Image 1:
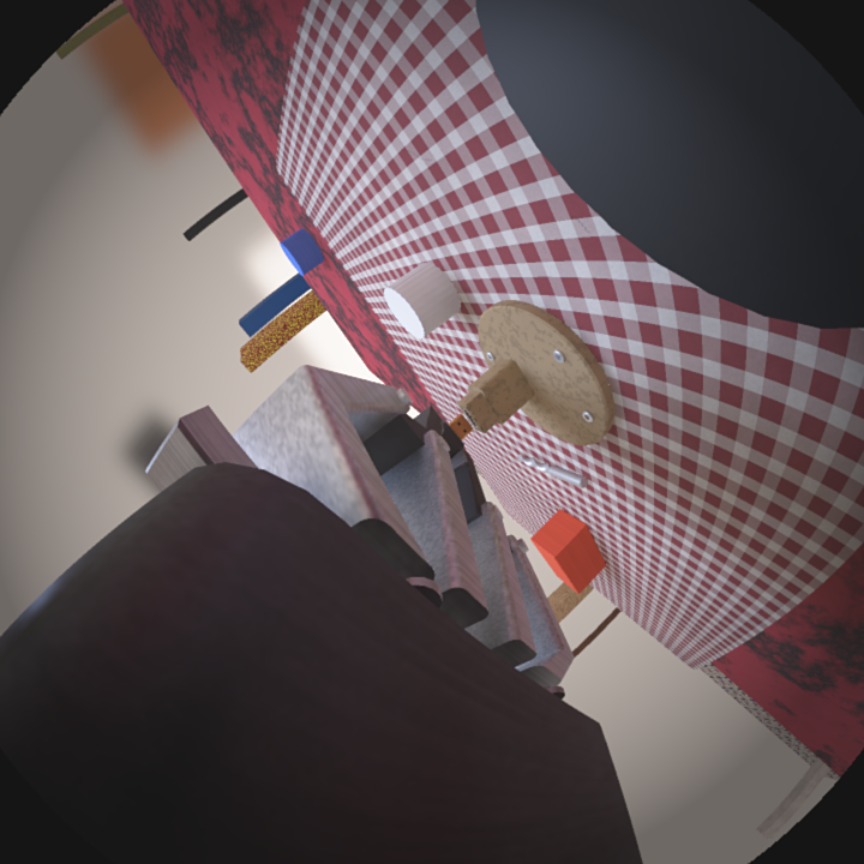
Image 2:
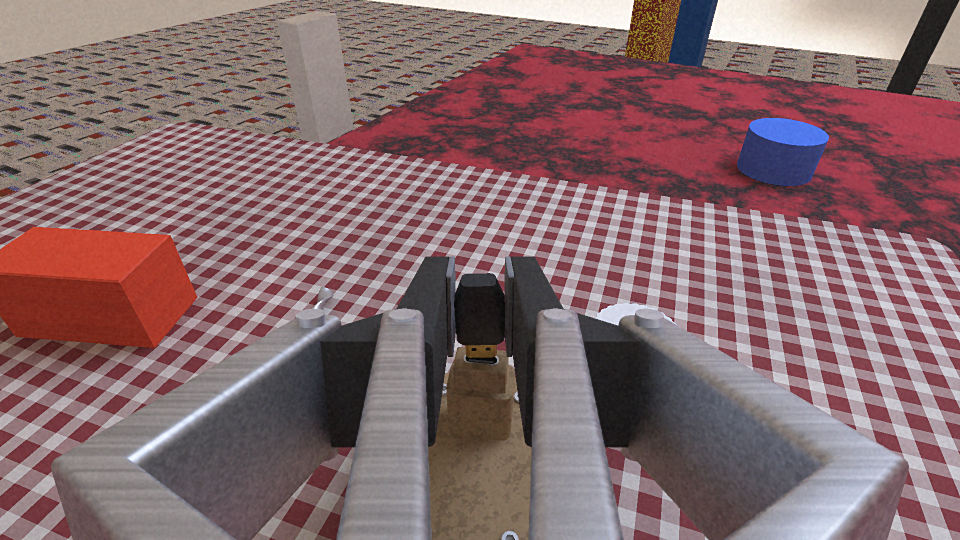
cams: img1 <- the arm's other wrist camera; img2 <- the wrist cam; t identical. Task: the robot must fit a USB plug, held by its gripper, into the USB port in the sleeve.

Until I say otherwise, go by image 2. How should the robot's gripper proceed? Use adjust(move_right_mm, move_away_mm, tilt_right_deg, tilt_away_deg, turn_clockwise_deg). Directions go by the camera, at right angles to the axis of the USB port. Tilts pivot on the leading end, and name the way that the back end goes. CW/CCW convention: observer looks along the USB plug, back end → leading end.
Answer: adjust(0.0, 0.1, 2, 0, 7)
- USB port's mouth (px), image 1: x=470, y=418
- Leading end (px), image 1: x=467, y=421
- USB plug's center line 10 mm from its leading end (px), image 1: x=448, y=438
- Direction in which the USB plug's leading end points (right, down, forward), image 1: [0.74, -0.67, 0.13]
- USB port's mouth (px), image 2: x=481, y=359
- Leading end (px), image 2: x=481, y=354
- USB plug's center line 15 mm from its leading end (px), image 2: x=479, y=312
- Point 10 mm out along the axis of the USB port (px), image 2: x=481, y=332
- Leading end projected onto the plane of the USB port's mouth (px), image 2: x=481, y=359
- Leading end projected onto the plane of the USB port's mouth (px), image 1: x=470, y=418

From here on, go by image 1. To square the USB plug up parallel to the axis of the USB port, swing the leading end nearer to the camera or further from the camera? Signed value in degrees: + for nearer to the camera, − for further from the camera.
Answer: 0
